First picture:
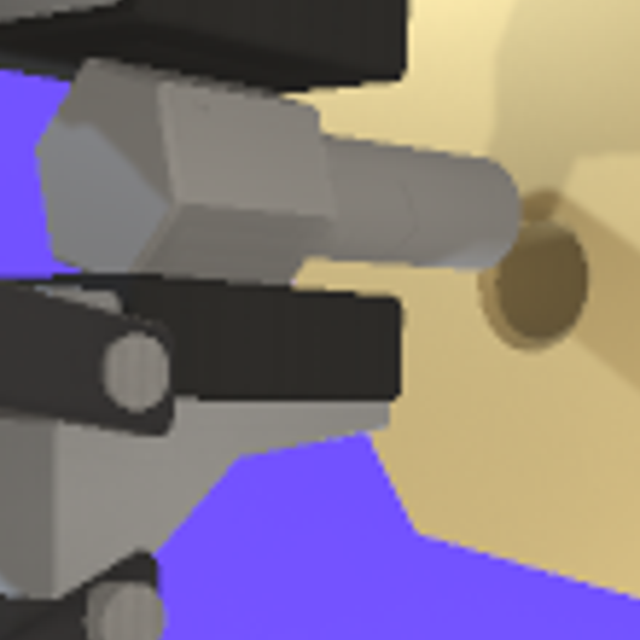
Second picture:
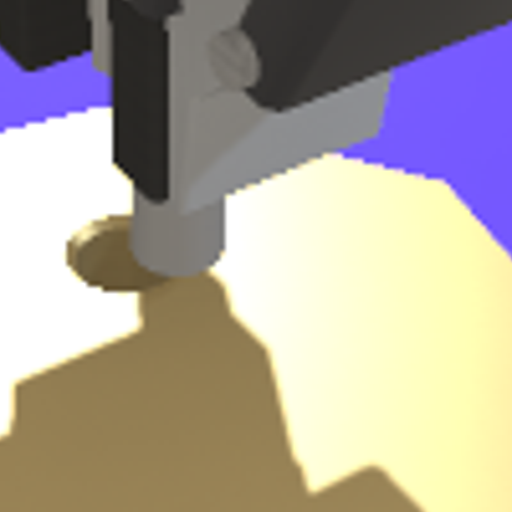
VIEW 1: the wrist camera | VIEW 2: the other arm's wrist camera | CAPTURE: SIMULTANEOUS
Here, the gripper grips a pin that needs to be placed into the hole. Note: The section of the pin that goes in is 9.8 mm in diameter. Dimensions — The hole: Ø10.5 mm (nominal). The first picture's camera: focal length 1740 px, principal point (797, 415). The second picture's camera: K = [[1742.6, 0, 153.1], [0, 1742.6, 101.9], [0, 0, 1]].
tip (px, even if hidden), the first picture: (482, 214)
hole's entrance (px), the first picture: (532, 279)
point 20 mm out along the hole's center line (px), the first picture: (363, 261)
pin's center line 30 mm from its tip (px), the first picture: (196, 183)
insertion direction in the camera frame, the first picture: [0.53, 0.00, 0.85]
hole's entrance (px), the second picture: (124, 252)
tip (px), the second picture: (178, 249)
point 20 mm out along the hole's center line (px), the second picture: (122, 99)
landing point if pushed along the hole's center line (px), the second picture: (178, 271)
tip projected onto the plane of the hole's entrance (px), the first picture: (505, 218)

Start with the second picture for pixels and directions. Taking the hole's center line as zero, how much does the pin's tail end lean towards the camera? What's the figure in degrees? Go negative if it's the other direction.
-2

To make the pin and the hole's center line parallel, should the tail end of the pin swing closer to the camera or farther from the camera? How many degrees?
closer, 2°

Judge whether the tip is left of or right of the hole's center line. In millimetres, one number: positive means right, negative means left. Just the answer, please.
5.6

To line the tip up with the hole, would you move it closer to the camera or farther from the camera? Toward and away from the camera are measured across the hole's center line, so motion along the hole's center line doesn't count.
farther

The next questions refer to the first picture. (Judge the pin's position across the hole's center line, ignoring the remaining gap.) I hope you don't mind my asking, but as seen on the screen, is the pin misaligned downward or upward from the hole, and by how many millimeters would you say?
Upward, 5.0 mm
